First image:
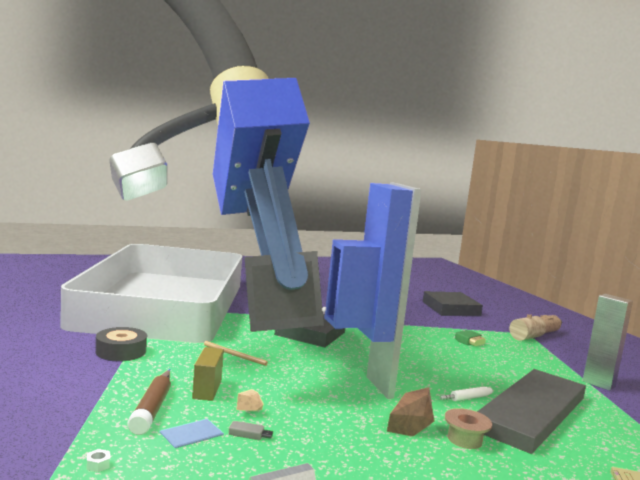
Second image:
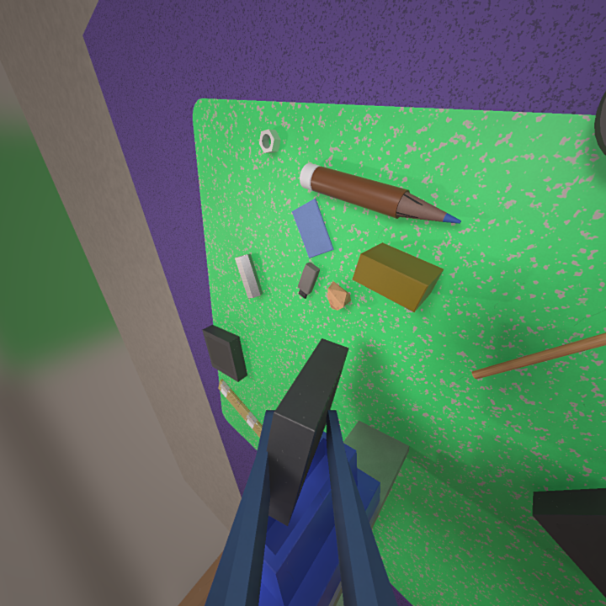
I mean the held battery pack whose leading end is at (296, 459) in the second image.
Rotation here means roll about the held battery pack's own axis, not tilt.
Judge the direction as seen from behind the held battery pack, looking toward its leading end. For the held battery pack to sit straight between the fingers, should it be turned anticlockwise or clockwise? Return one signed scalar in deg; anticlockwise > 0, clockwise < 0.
21
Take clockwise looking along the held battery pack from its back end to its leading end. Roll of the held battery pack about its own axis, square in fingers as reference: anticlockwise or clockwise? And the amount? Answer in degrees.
21° clockwise
